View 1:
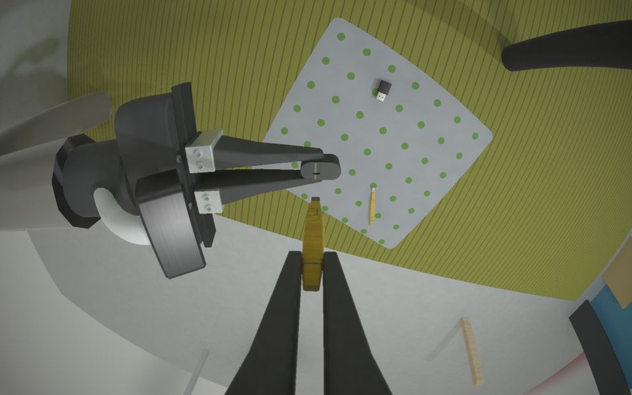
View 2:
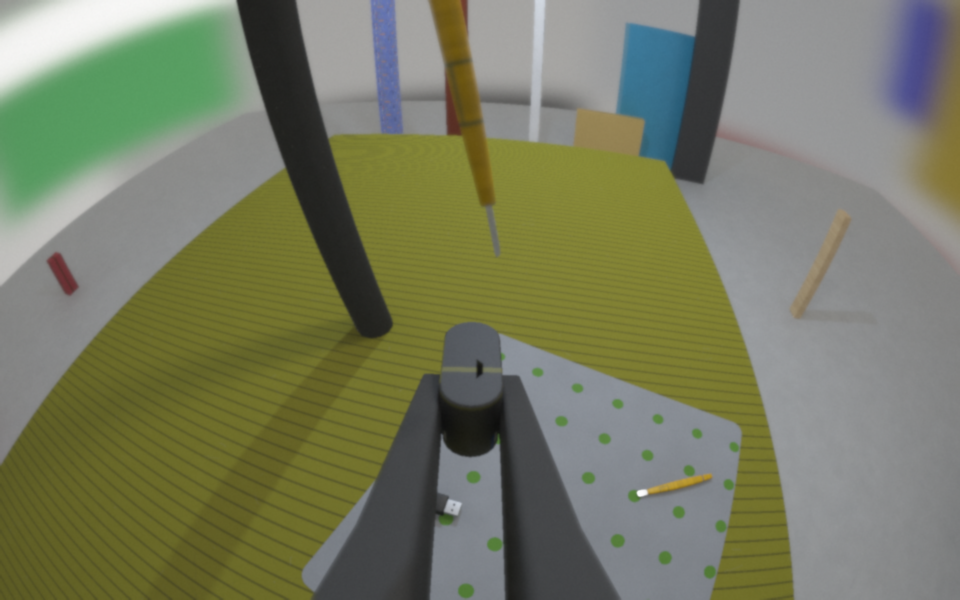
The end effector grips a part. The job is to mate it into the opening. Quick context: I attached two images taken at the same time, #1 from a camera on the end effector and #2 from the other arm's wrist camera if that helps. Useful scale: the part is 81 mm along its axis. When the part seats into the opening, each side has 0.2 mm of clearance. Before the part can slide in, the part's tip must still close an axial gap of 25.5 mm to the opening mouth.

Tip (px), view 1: (315, 197)
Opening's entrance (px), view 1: (316, 173)
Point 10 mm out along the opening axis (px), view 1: (316, 180)
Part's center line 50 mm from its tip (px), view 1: (313, 238)
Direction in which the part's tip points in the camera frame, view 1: [0.03, -0.32, 0.95]
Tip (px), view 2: (498, 252)
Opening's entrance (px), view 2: (479, 368)
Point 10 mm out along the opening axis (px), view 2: (481, 328)
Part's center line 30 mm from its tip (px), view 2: (459, 66)
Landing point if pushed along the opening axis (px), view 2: (491, 369)
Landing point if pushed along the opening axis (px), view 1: (315, 177)
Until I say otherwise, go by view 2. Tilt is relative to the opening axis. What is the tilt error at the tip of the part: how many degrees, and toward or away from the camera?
1.7° away from the camera
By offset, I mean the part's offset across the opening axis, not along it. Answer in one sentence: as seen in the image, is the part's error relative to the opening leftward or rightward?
Its error is rightward.
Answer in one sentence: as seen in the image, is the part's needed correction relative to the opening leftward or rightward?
Its needed correction is leftward.
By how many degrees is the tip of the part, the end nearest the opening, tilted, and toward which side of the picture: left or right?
12.3° to the right
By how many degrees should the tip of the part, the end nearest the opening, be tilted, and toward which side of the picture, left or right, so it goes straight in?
12.3° to the left
